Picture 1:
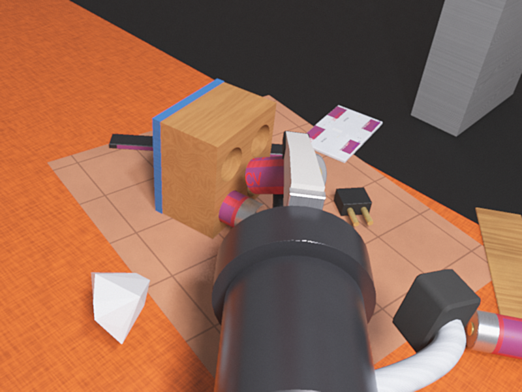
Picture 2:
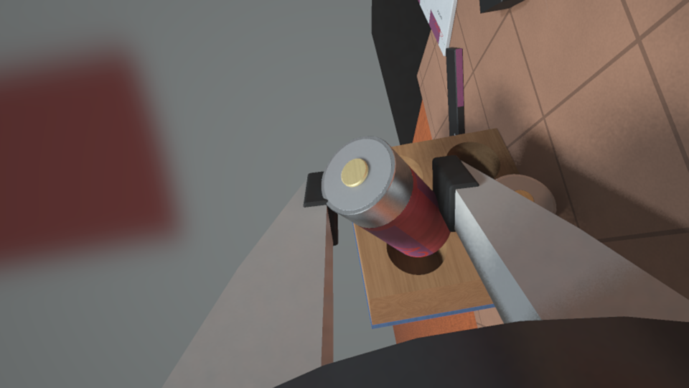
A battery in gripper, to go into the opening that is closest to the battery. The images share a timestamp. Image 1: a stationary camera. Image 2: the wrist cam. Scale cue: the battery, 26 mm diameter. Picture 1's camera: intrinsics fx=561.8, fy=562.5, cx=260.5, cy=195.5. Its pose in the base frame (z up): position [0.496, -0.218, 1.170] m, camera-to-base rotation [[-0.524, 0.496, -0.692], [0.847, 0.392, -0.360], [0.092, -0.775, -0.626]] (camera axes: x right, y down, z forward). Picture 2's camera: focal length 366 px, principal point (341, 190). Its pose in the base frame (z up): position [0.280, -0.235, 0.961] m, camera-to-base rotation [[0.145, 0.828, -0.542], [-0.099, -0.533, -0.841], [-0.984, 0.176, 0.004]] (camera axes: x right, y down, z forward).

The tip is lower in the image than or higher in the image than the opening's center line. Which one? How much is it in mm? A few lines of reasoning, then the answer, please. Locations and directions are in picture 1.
Tip at (256, 176), opening at (231, 164)
Gap along the axis ≈ 21.5 mm
Pushed straight in, it lands at (231, 164)
Its miss has a component of 0.3 px down in the image
Scale that way ≈ 1.39 px/mm
Offset = 0.3 / 1.39 = 0.2 mm
Final answer: lower, 0.2 mm

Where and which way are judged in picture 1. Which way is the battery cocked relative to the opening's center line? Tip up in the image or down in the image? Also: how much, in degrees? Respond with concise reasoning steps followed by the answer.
Tip at (256, 176)
20 mm back along its center line: (279, 175)
If it were straight, that would be at (281, 187)
The difference has a component of 10.2 px up in the image
At about 1.46 px/mm, that's 10.2 / 1.46 = 7.0 mm
Its tail end leans asin(7.0 / 20) = 20° that way, so its tip points down in the image
Final answer: down, 20°

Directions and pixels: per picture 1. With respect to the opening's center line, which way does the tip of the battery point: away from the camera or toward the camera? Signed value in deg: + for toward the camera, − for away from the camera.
-19

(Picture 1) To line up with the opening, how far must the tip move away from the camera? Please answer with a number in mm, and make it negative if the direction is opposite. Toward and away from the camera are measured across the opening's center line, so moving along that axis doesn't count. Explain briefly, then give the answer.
Picture 1: tip at (256, 176), opening at (231, 164)
Picture 2: tip at (420, 225), opening at (416, 246)
Let g be the gap along the axis, d the offset away from picture 1's camera, and s the offset downward in picture 1
s ≈ 0.2 mm
In picture 1 it looks 19.3 mm out along the axis: 0.91 g + 0.43 d = 19.3
In picture 2 it looks 8.5 mm out along the axis: 0.41 g + 0.87 d - 0.26 s = 8.5
Solving: g = 21.3 mm, d = -0.2 mm
Final answer: 0.2
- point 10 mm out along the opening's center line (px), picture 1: (243, 169)
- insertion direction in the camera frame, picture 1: [-0.85, -0.39, 0.36]
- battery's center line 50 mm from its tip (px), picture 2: (355, 173)
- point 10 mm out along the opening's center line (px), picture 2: (417, 236)
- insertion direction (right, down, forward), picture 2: [0.10, 0.53, 0.84]
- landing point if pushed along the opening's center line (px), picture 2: (416, 247)

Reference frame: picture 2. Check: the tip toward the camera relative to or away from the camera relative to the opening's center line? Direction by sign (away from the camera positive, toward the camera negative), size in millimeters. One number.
-0.3

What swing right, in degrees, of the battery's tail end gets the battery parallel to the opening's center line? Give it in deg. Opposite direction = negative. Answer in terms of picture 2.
25

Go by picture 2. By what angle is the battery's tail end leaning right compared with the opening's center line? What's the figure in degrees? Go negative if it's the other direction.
-25
